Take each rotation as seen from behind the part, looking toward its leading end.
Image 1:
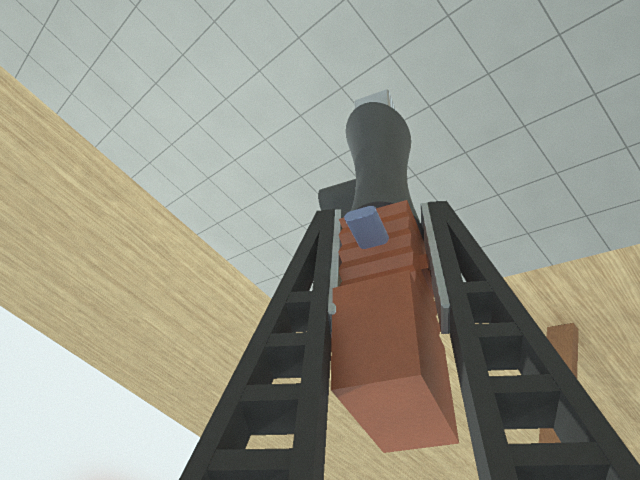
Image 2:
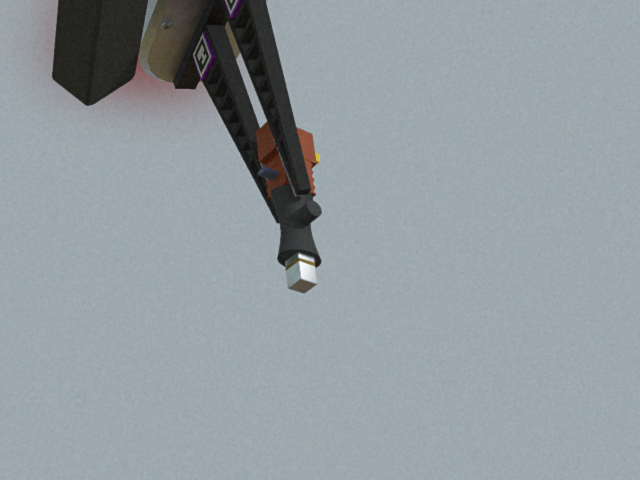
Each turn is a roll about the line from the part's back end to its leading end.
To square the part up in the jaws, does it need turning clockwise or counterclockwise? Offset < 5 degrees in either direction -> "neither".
clockwise

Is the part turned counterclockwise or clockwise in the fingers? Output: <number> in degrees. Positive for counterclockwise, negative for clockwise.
+15.2
